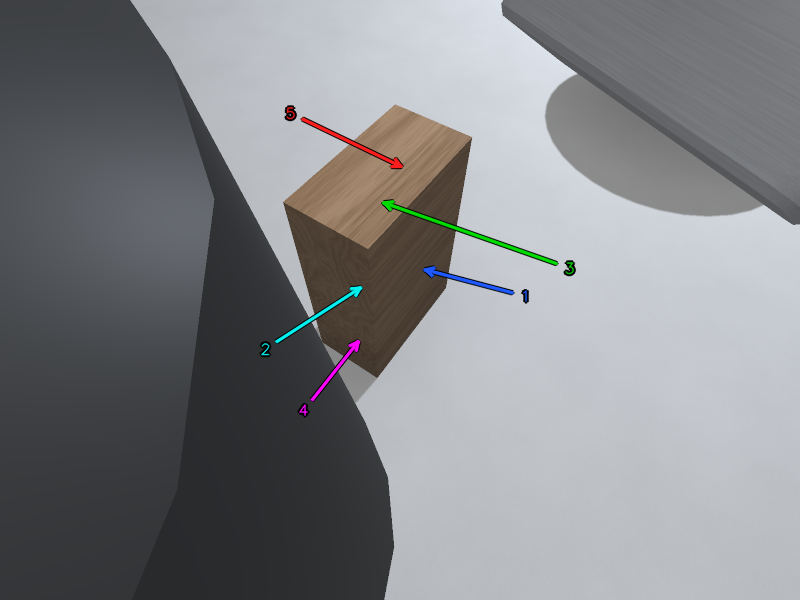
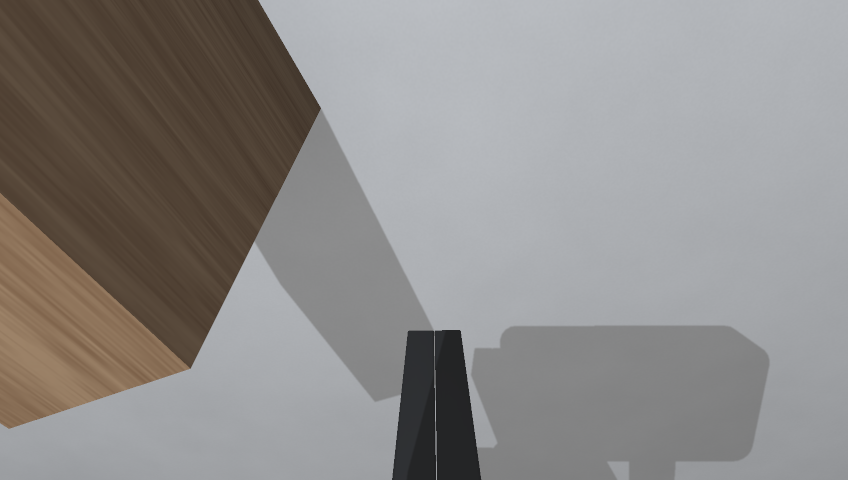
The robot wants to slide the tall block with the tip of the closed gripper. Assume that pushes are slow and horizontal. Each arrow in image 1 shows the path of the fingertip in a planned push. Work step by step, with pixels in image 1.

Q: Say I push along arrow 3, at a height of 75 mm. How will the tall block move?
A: Center of mass: (385, 256)
Path: (556, 263) to (384, 202)
The push is 75 mm up, and the edge of the base is 16 mm past the center of mass.
Tipping takes table friction over about 0.2, and most tables have more.
Answer: It starts to tip over.
